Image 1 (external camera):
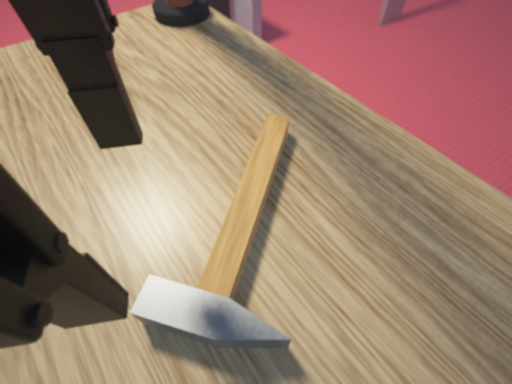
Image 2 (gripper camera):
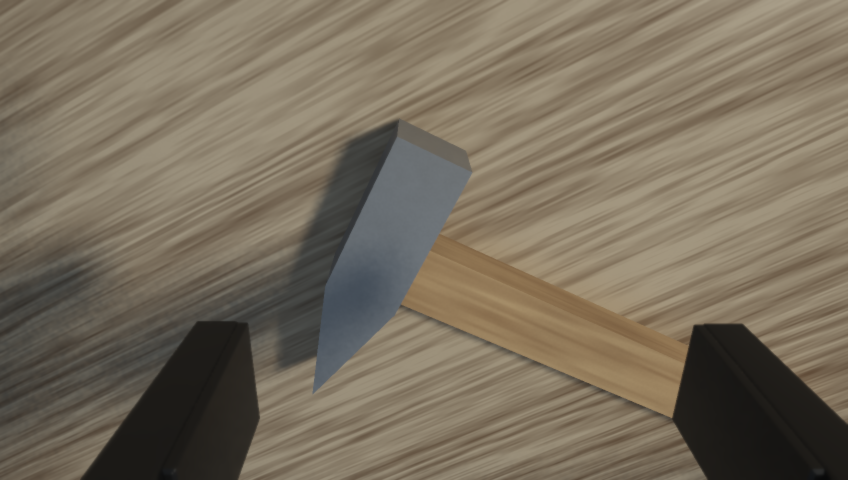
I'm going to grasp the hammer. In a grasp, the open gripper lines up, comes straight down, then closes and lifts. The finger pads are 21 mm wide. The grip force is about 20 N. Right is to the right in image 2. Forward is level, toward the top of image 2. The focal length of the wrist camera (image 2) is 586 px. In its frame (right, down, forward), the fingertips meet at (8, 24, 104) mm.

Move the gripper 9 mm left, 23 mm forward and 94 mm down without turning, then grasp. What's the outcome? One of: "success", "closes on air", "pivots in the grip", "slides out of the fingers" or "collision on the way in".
slides out of the fingers

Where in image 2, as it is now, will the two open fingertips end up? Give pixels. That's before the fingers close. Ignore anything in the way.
(294, 125) and (539, 127)

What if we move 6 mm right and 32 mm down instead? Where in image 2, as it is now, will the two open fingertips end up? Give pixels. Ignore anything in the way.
(317, 285) and (650, 287)

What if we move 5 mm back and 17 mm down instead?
(278, 340) and (643, 342)
